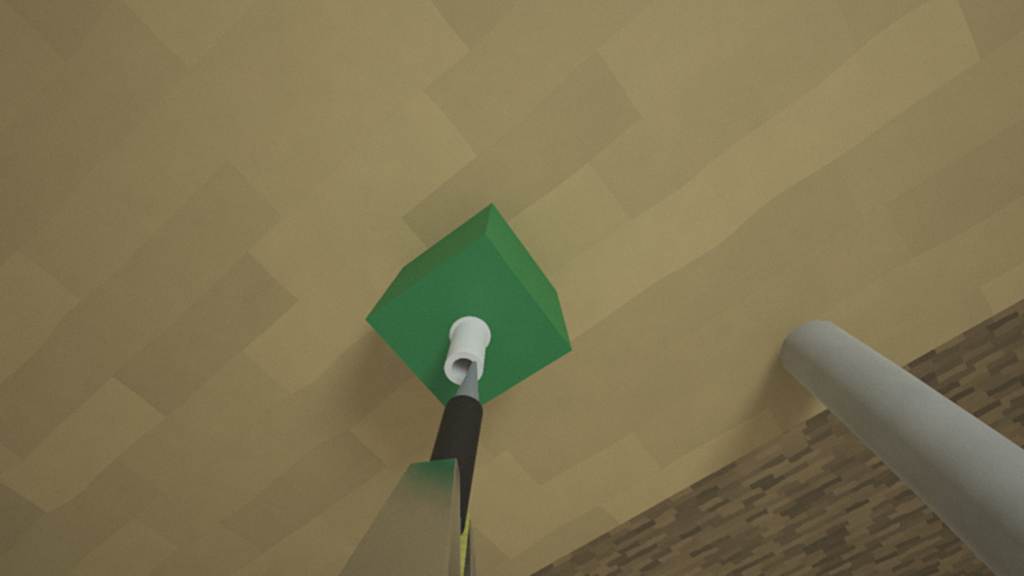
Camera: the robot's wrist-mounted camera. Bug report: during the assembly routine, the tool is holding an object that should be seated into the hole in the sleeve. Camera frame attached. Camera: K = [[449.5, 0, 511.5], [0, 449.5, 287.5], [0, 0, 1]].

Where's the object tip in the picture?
(474, 363)
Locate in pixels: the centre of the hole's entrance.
(463, 368)
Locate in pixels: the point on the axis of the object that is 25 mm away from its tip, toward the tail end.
(467, 396)
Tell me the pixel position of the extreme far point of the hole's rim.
(462, 379)
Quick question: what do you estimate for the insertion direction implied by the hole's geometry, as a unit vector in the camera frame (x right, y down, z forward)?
[0.00, -0.35, 0.94]
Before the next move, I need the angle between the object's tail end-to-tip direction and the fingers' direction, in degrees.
3
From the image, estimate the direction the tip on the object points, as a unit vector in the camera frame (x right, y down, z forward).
[0.04, -0.39, 0.92]
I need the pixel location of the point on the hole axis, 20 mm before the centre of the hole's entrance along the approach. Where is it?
(459, 392)
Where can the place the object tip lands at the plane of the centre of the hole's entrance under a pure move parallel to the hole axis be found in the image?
(475, 355)
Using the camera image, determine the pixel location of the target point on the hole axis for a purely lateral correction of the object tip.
(462, 376)
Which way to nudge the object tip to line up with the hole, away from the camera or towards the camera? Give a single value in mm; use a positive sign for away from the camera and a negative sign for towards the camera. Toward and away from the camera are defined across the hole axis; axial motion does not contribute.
7.8
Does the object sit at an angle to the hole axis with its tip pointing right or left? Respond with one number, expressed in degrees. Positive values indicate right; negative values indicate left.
2
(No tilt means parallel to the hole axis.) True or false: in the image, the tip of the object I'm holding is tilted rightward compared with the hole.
True
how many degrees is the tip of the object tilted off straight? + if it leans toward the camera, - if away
+2°
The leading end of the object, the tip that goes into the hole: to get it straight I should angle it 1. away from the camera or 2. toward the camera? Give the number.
1
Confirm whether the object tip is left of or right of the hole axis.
Right
